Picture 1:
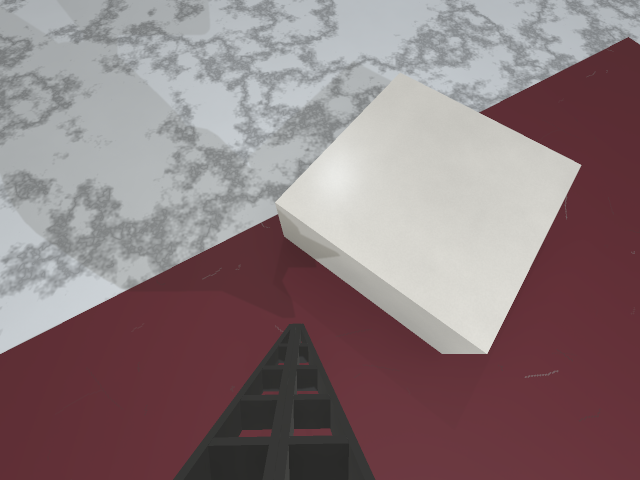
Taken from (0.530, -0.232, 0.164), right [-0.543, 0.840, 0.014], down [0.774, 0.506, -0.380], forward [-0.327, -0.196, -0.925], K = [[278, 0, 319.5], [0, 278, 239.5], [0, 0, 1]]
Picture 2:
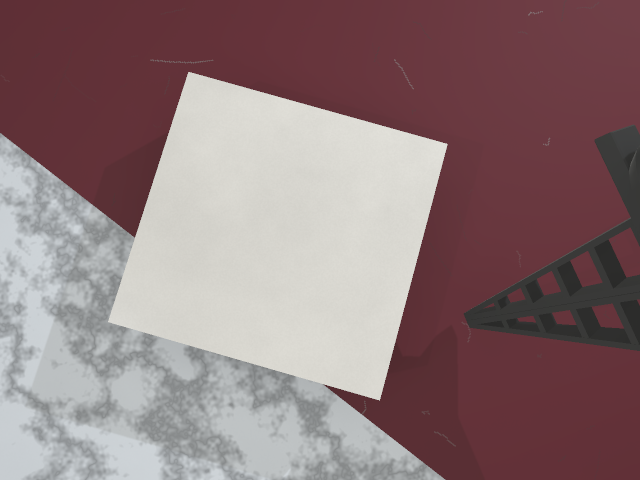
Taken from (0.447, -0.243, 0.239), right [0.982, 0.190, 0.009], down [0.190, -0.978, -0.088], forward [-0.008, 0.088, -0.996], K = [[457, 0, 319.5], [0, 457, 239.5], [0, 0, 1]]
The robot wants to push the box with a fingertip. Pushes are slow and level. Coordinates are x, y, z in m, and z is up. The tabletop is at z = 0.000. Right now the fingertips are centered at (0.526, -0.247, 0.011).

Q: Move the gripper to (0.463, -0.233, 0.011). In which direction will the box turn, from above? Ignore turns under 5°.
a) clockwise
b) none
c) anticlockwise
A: b

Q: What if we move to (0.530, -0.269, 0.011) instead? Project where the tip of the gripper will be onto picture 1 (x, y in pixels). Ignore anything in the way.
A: (258, 313)
